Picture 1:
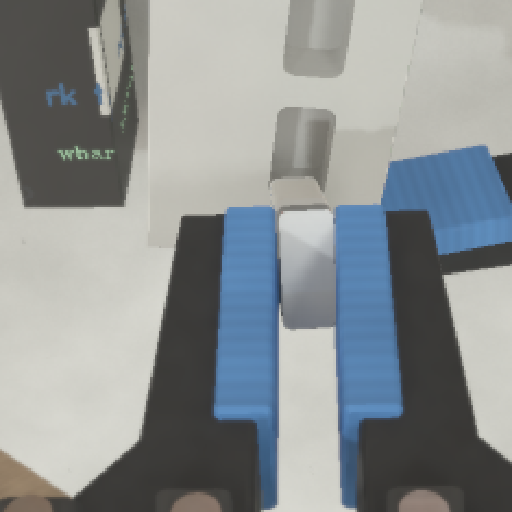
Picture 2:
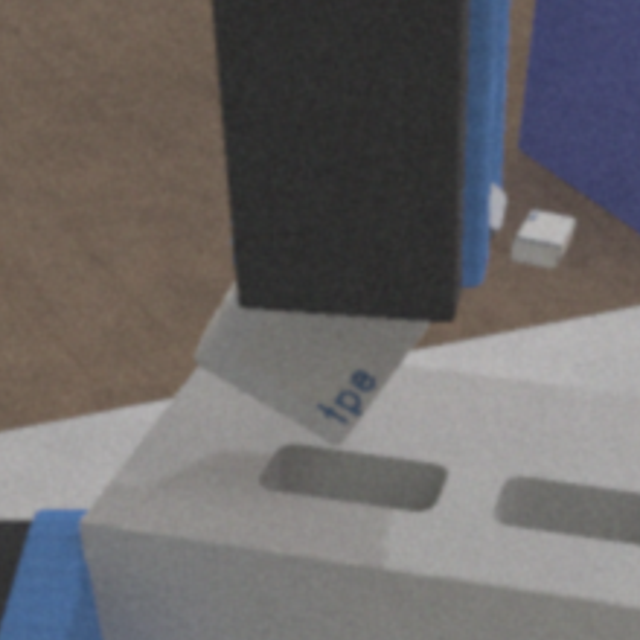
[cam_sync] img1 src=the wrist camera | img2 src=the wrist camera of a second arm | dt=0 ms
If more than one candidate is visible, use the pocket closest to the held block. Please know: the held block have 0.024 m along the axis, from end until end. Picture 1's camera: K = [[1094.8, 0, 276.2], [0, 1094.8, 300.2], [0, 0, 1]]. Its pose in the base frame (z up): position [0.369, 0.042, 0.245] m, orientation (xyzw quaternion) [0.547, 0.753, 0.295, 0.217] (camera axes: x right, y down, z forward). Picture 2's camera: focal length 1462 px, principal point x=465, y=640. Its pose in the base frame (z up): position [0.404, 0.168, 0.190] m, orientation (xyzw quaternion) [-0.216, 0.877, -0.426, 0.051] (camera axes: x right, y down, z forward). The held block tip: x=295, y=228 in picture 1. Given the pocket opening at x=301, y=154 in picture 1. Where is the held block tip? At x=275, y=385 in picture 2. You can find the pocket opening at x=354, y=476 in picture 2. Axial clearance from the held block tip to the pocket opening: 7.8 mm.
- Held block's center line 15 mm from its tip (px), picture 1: x=302, y=252
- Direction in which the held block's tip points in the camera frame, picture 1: [-0.04, -0.26, 0.96]
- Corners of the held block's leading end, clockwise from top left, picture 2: x=209, y=321, x=354, y=407, x=340, y=449, x=190, y=361
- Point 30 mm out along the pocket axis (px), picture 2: x=347, y=133
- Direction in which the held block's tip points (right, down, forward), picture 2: [-0.54, 0.58, 0.61]
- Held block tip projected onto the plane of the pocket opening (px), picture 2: x=279, y=464
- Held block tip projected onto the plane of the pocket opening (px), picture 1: x=295, y=191
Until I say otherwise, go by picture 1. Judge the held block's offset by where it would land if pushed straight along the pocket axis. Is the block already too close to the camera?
No
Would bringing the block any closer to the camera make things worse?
No
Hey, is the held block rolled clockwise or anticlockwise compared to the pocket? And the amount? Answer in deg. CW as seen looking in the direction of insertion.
7° anticlockwise
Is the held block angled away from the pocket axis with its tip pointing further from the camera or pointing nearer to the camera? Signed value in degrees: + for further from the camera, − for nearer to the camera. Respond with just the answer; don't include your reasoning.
31
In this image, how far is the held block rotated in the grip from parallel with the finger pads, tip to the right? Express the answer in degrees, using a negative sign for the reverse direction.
-4
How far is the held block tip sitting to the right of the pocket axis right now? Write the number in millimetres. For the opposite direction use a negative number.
-1.0
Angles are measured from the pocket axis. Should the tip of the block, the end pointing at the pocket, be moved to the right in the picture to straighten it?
Yes
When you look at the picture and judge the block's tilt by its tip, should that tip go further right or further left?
The tip should go further right.
